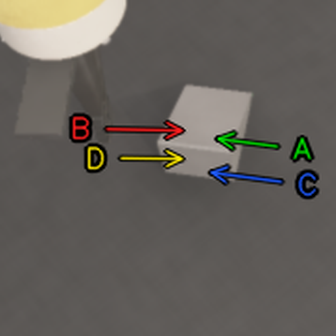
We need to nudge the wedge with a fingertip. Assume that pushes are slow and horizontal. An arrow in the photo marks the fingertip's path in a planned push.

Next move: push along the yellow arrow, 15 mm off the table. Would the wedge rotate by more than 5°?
Yes.
